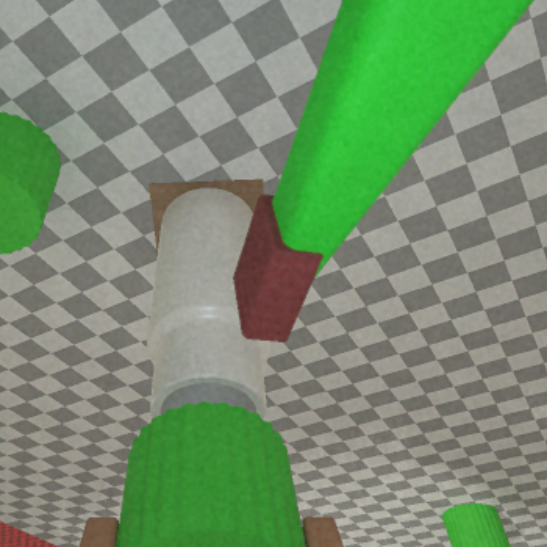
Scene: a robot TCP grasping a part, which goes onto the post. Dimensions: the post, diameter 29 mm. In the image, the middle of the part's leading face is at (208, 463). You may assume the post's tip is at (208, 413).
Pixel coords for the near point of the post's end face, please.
(208, 377)
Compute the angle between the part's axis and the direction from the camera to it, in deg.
49.7
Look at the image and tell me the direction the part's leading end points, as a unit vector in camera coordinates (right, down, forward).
[0.00, -0.36, 0.93]
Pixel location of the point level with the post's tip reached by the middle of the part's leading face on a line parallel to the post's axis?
(208, 413)
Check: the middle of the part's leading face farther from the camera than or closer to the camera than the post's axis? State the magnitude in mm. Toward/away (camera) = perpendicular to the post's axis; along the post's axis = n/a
0 mm
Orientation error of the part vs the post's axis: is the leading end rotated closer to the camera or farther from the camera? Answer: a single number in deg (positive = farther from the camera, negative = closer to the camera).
10.9
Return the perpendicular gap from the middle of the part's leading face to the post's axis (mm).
0
